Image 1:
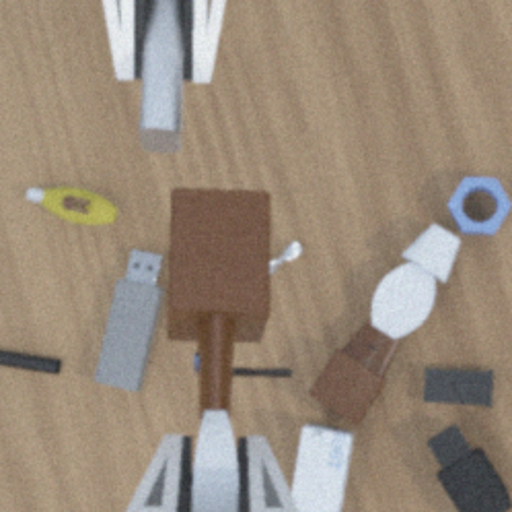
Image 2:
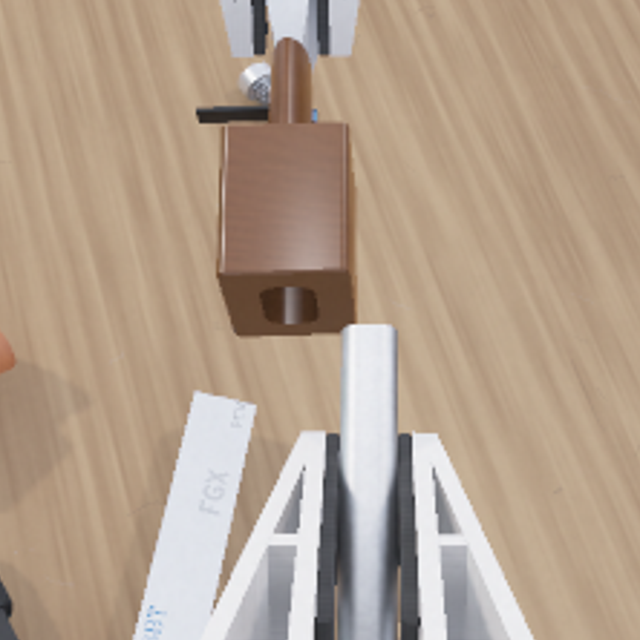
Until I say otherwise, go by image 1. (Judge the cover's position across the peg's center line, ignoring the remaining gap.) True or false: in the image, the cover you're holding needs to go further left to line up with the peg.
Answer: True
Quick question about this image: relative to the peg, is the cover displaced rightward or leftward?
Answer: It's displaced rightward.
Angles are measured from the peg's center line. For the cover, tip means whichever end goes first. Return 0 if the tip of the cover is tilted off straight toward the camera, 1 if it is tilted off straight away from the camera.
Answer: 1
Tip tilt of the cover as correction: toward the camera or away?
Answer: As correction, the tip should be tilted 3° toward the camera.
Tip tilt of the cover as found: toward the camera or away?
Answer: As found, the tip is tilted 3° away from the camera.
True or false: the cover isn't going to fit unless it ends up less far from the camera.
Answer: True
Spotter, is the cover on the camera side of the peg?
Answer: No
